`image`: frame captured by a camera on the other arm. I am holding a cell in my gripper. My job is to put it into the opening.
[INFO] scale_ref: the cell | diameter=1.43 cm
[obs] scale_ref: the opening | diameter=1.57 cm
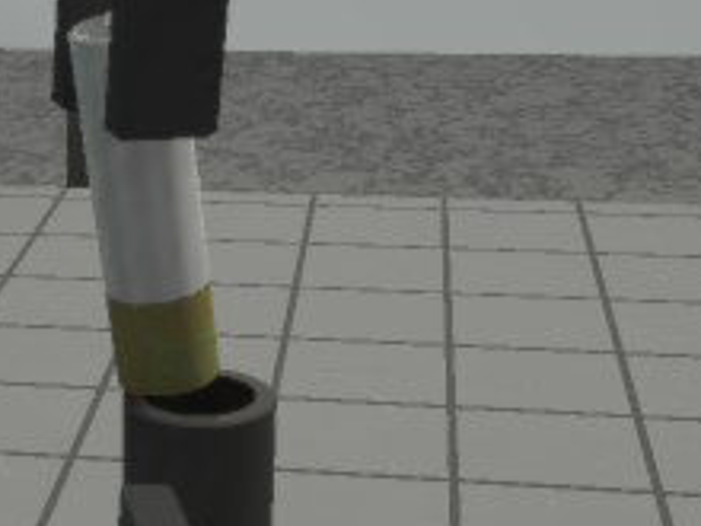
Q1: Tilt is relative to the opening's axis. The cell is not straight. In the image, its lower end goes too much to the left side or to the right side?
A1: right
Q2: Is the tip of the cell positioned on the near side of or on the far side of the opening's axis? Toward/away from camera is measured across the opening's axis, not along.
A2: Far side
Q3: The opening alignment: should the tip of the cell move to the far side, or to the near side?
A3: Near side
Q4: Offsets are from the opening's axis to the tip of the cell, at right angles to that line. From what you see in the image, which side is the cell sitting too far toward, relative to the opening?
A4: The left
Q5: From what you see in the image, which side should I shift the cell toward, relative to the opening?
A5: The right
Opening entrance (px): (198, 394)
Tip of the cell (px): (168, 375)
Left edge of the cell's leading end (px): (118, 380)
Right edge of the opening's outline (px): (256, 394)
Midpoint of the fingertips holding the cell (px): (131, 123)
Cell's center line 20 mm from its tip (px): (151, 242)
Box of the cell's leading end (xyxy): [118, 353, 219, 398]
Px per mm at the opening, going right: 7.3
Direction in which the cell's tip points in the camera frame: [0.16, 0.88, 0.44]
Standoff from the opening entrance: 1 mm
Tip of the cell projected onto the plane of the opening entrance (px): (168, 382)
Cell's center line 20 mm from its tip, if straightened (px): (169, 237)
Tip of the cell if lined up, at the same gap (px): (199, 387)
